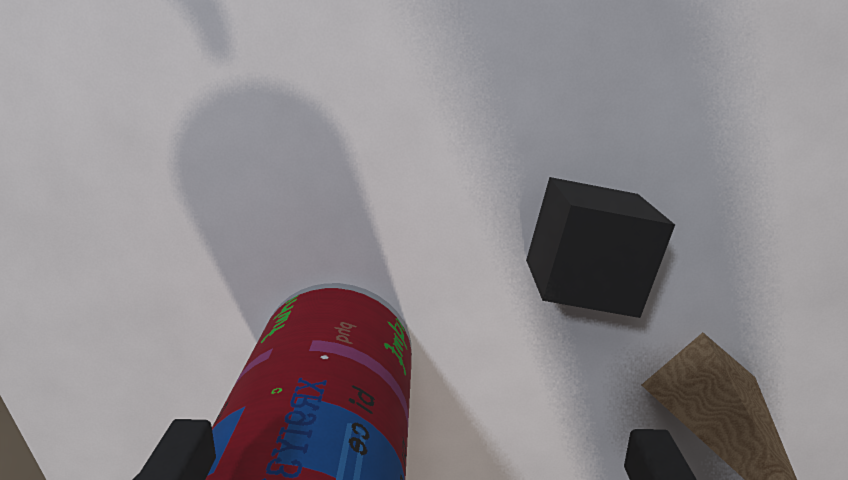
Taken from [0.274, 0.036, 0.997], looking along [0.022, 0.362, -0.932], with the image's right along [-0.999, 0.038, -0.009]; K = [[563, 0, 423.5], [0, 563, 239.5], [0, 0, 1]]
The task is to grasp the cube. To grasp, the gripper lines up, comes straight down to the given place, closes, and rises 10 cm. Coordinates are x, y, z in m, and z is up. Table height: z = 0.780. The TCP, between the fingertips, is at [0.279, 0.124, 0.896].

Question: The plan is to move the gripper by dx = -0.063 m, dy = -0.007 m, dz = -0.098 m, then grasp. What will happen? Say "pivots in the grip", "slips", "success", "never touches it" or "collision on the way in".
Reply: success

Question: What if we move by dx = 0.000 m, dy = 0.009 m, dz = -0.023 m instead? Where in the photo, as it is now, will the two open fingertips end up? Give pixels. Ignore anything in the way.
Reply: [250, 408] and [595, 416]

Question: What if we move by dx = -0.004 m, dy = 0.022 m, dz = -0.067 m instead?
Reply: [305, 355] and [568, 361]

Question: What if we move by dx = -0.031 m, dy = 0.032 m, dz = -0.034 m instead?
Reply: [375, 442] and [682, 449]
